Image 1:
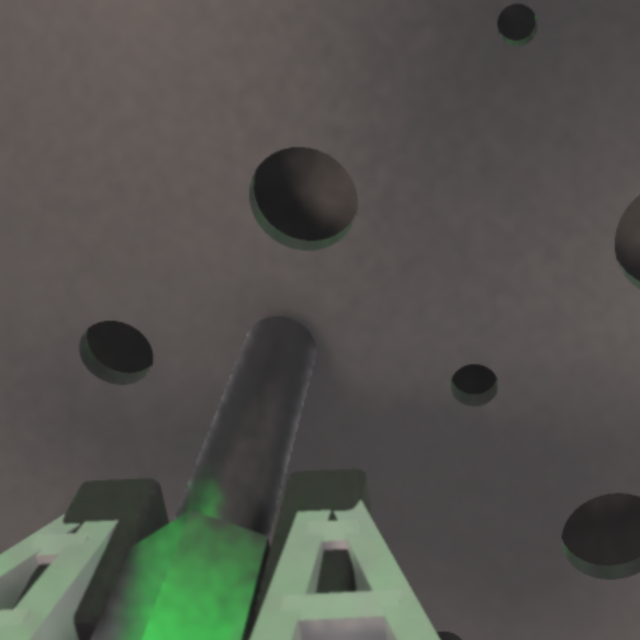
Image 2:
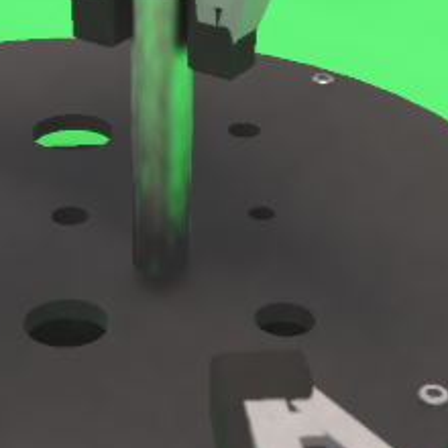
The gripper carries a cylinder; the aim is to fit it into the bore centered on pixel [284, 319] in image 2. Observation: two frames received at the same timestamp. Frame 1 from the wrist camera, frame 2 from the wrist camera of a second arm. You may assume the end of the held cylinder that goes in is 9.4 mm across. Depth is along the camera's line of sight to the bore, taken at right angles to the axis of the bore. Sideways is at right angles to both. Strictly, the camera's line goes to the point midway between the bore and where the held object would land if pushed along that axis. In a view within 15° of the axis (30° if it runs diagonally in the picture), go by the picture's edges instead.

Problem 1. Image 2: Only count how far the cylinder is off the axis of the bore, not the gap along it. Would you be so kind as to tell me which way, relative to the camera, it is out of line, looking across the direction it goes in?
Away from the camera
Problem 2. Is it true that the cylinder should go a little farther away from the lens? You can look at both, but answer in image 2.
No
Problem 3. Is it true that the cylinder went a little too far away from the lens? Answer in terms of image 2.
Yes
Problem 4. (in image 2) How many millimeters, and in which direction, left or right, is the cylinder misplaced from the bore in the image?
20 mm, left
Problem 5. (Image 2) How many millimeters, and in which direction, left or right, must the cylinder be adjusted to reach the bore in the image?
20 mm, right
